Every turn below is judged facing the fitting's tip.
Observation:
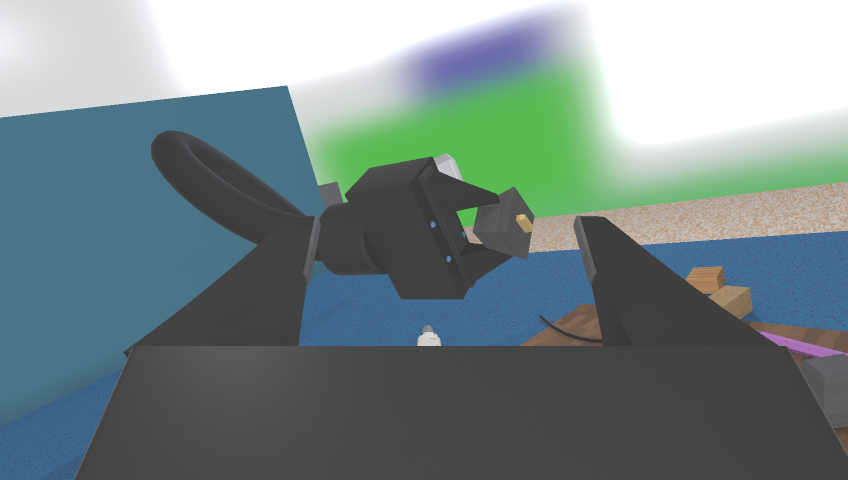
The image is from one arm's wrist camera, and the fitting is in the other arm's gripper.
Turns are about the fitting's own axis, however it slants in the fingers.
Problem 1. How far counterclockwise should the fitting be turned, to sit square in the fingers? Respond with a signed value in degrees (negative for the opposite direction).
-23

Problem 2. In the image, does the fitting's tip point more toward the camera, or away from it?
toward

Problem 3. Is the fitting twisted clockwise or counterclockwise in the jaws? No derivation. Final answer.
counterclockwise
